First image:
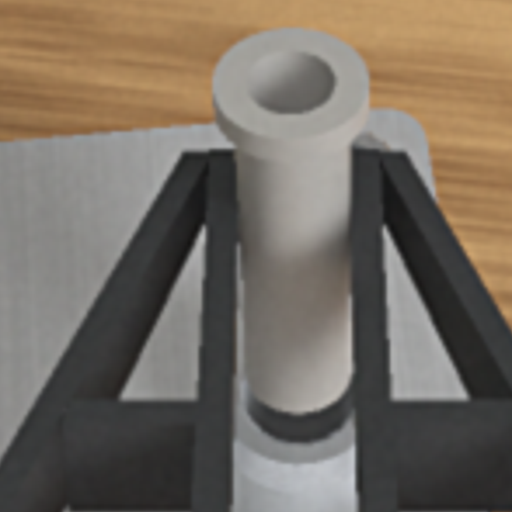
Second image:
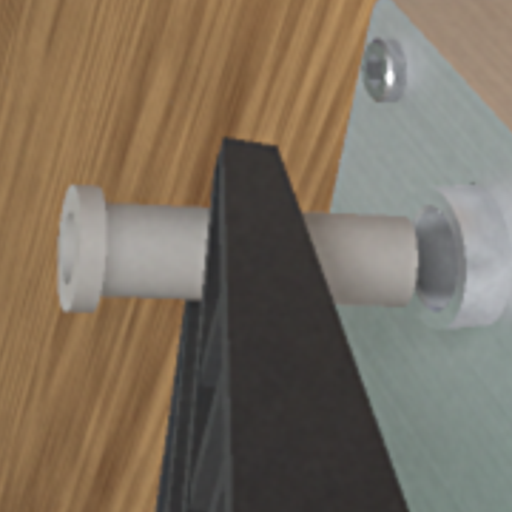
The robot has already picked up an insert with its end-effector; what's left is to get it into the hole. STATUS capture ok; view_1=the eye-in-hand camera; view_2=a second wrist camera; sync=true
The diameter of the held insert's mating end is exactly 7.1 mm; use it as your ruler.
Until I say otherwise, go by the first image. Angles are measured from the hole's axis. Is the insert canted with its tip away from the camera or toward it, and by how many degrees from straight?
Tip toward the camera, 11°
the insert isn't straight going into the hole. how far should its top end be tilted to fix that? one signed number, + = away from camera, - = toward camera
-11°
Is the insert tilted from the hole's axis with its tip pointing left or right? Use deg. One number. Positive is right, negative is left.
+1
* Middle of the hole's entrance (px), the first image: (299, 388)
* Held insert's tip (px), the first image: (298, 370)
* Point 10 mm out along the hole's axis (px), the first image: (299, 312)
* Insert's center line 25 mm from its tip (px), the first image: (291, 105)
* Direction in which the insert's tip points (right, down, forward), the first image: [0.02, 0.81, 0.59]
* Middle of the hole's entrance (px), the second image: (432, 258)
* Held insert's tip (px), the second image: (403, 261)
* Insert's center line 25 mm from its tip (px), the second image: (94, 249)
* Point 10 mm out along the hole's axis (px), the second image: (319, 266)
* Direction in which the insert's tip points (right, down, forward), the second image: [0.97, 0.09, 0.23]
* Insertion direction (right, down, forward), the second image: [0.92, 0.02, 0.40]
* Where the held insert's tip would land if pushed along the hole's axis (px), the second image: (432, 259)
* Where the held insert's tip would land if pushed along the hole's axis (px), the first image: (298, 389)
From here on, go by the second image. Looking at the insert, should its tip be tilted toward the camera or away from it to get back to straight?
away
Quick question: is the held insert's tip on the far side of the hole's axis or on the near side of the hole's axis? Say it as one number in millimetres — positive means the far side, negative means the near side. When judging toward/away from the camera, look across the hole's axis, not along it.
0.0
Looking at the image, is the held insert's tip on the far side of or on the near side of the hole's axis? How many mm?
0.0 mm
